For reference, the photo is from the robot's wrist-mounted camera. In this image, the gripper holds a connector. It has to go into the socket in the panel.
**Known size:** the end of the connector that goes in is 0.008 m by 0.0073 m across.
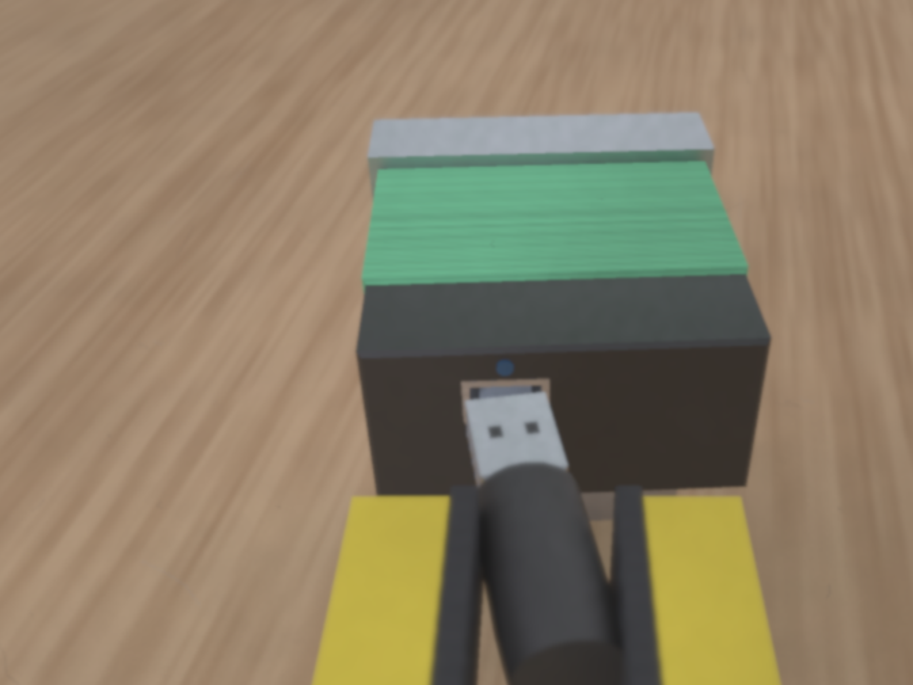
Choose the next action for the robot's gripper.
Swing the connector's rear end 7° to the left, pivoting on its tip. Shift the connector 12.1 mm away from the viewer. Then push it straight in.
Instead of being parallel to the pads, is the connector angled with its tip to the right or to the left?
Left
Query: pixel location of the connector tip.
[505, 423]
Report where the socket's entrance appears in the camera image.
[506, 412]
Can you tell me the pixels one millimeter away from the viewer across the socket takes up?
6.5
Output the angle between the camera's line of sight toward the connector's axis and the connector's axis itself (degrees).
39
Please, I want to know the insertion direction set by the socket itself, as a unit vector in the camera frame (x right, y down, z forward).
[-0.06, -0.65, 0.76]
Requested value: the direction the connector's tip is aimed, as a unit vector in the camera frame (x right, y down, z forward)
[-0.18, -0.64, 0.75]
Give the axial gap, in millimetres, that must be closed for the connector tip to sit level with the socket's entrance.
17.6 mm
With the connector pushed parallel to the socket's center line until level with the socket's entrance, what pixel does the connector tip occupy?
[501, 329]
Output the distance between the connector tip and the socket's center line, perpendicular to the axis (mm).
12.1
